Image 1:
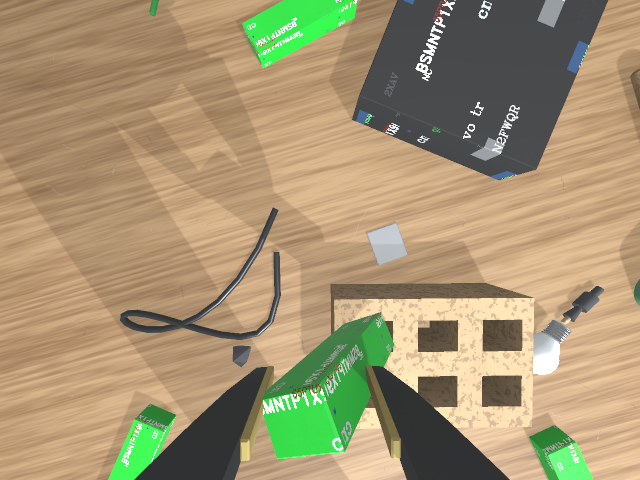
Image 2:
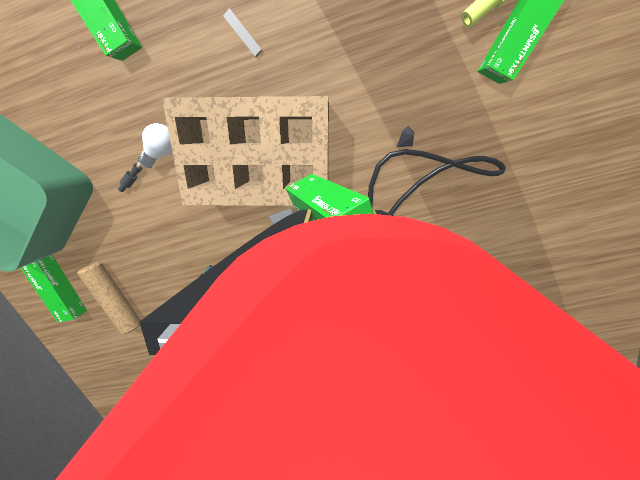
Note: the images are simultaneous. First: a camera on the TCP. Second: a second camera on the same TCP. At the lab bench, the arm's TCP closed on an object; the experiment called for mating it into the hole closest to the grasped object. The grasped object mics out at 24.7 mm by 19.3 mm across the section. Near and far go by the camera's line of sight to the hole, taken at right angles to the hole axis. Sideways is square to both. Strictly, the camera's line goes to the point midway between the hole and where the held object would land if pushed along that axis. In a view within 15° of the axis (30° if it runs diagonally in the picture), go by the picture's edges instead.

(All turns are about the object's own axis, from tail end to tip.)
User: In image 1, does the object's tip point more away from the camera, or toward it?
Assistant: away
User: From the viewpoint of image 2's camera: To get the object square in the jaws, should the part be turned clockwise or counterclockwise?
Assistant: clockwise
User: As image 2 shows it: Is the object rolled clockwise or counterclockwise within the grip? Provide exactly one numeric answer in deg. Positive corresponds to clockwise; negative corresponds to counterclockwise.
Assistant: -23
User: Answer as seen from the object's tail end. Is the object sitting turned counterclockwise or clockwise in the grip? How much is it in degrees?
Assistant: counterclockwise, 23°
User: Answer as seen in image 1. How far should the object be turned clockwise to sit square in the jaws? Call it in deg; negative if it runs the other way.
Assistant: 23
